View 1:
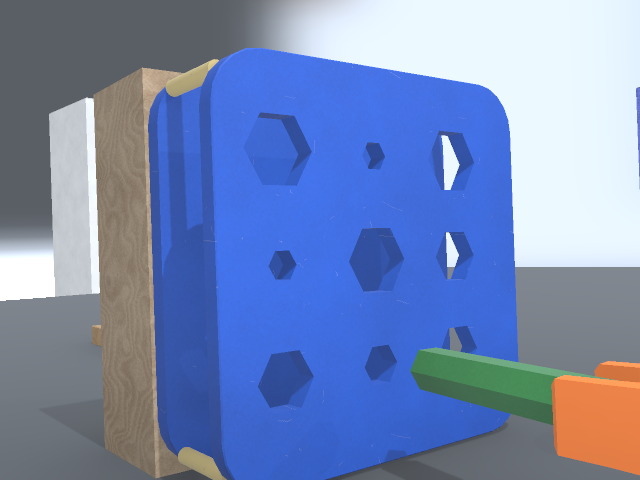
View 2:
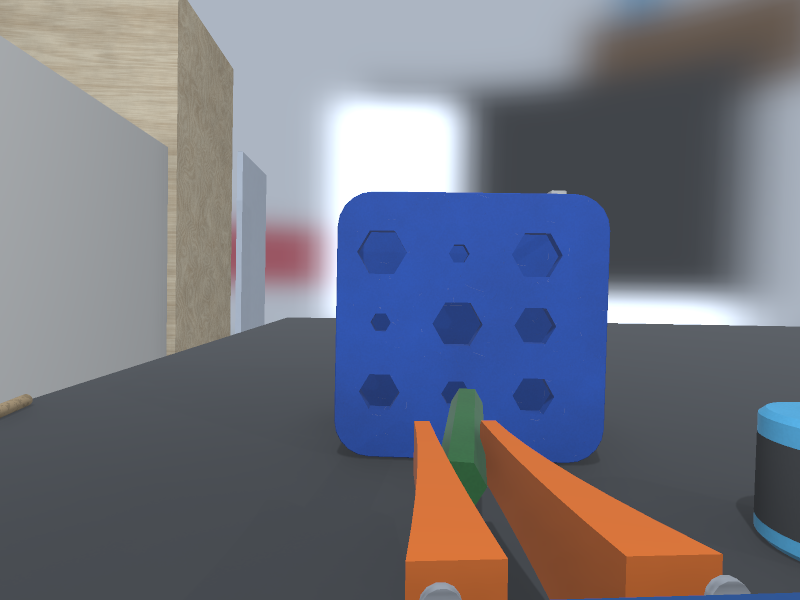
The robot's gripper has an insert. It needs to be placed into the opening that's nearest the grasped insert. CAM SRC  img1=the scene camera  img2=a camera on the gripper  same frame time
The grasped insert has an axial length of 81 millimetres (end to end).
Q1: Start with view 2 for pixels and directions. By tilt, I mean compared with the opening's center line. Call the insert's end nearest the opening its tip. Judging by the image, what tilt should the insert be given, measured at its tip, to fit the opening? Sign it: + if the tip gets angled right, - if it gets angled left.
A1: -7°
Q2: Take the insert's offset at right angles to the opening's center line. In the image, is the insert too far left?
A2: No
